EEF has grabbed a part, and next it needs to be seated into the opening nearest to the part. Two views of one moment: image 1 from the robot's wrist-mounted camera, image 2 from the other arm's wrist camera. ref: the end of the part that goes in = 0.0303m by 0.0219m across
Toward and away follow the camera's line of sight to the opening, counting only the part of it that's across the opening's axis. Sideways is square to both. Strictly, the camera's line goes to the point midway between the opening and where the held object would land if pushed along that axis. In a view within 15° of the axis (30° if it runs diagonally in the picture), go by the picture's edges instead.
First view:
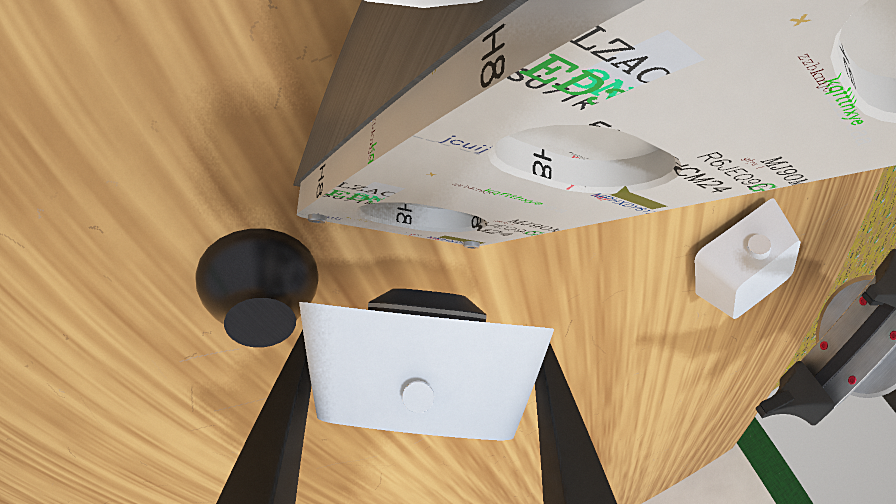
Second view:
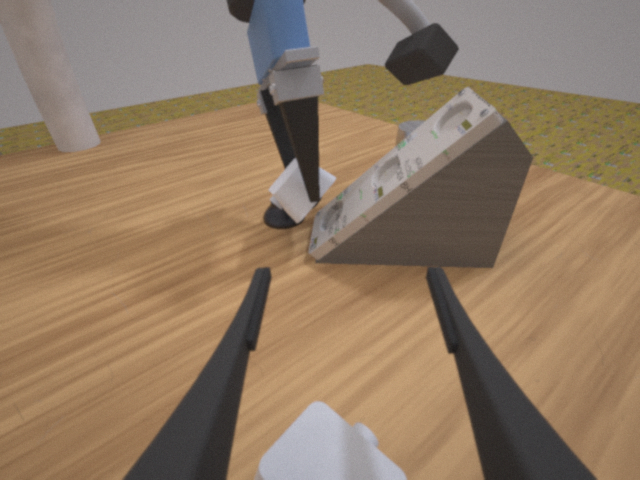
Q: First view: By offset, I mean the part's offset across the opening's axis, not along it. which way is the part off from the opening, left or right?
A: right

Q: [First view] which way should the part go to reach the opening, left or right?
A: left

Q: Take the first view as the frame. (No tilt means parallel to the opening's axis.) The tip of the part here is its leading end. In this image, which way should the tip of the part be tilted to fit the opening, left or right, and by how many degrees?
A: Left, 2 degrees

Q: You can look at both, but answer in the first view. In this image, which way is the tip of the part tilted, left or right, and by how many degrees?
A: Right, 2 degrees

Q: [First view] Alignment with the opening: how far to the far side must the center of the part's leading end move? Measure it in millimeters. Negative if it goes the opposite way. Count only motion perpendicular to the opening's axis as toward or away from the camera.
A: -0.6

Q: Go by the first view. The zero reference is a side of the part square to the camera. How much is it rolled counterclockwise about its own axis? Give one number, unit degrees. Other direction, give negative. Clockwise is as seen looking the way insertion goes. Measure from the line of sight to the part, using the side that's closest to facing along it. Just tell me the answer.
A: 0

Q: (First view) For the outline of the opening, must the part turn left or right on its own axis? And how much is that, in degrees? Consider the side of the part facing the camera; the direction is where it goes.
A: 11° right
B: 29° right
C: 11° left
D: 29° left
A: B

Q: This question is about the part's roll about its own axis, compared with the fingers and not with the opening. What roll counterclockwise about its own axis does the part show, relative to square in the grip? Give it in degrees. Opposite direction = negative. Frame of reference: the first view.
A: 0
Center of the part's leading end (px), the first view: (429, 293)
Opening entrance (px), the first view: (422, 218)
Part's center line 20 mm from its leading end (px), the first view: (421, 370)
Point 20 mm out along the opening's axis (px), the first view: (416, 295)
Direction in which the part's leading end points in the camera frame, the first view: [0.10, -0.98, 0.16]
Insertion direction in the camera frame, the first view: [0.06, -0.99, 0.16]
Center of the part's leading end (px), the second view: (315, 202)
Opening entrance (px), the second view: (331, 215)
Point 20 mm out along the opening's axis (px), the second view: (314, 200)
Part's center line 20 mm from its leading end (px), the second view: (297, 185)
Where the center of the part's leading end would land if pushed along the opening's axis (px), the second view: (332, 216)
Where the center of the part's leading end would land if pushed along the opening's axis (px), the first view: (434, 220)

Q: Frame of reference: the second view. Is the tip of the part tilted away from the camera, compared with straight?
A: No
